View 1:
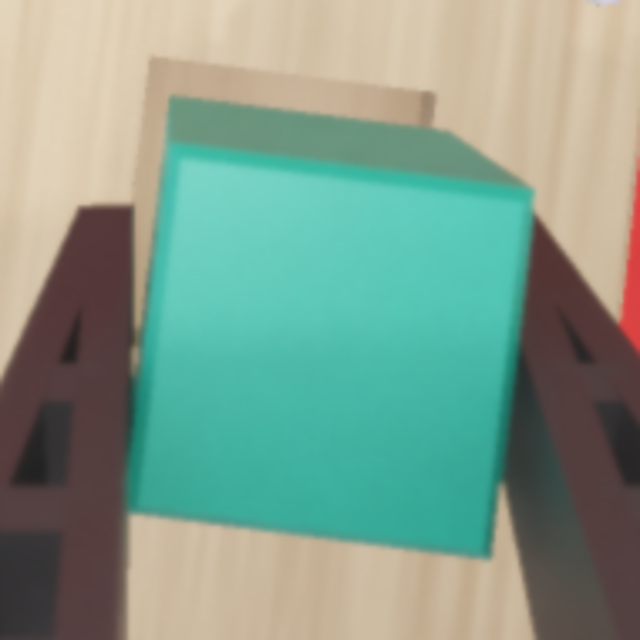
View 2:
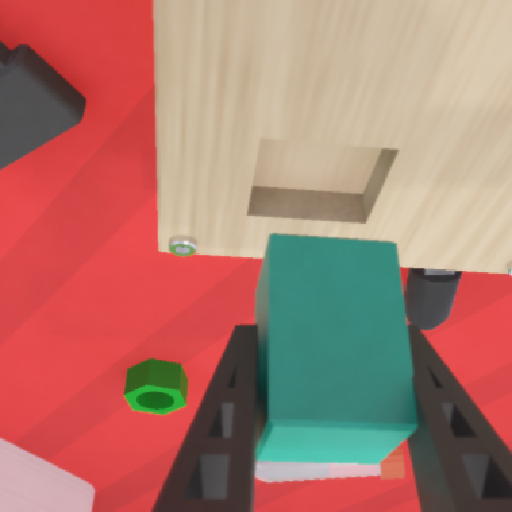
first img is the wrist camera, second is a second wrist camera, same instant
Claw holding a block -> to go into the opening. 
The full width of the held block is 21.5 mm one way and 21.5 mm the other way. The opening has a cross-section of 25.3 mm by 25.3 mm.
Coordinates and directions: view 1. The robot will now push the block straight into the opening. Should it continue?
Yes. It's lined up and straight, so push it straight in.
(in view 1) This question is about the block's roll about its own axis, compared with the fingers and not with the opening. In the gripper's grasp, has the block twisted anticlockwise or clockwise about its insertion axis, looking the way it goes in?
Clockwise
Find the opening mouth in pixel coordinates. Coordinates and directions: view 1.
(275, 218)
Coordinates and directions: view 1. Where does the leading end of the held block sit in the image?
(291, 251)
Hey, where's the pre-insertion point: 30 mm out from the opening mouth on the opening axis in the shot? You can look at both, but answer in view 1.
(303, 291)
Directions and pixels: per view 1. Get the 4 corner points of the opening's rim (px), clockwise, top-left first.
(149, 55), (436, 92), (402, 383), (112, 345)
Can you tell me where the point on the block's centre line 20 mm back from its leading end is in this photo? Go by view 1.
(314, 309)
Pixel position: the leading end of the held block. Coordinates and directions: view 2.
(321, 265)
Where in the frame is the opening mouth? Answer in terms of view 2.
(317, 184)
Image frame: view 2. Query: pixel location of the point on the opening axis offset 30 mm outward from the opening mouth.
(325, 329)
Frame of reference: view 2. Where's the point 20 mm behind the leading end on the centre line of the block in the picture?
(326, 374)
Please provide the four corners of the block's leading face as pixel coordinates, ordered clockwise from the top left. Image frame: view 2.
(273, 233), (390, 240), (362, 293), (259, 287)
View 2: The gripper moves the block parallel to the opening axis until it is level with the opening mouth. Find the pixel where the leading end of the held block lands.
(317, 186)
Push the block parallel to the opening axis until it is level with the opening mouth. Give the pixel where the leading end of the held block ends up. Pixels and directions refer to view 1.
(276, 213)
